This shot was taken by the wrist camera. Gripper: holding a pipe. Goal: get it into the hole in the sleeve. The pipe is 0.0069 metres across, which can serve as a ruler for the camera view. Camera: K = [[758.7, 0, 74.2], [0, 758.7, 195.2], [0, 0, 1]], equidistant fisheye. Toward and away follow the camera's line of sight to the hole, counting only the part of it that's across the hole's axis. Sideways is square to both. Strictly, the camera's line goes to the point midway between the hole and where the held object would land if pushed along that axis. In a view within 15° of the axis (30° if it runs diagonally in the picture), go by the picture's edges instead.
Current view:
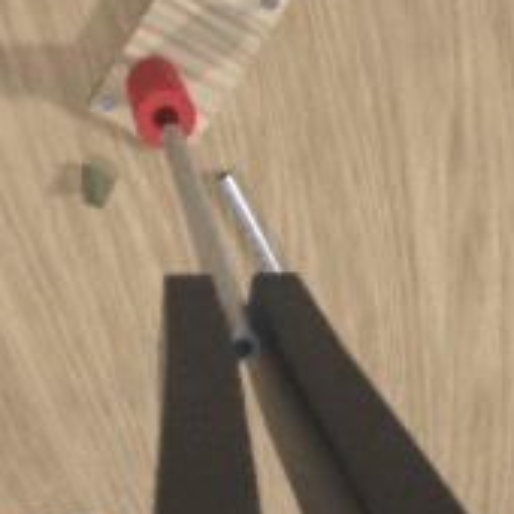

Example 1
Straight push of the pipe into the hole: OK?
Yes. It's lined up and straight, so guide it straight in.

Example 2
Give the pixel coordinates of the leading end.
(171, 134)

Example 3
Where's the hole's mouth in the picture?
(165, 119)

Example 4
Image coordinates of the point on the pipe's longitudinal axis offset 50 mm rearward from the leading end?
(196, 207)

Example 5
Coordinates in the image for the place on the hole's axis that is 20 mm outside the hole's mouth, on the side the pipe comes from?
(173, 141)

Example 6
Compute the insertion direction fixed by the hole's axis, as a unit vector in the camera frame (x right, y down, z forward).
[0.00, -0.42, 0.91]

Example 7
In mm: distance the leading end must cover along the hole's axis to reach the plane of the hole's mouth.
Unclear from this far: probably 12 to 37 mm. A closer look would help.

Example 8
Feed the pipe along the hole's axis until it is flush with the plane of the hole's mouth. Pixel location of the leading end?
(165, 118)

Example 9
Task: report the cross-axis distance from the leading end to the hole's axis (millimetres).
0.3 mm
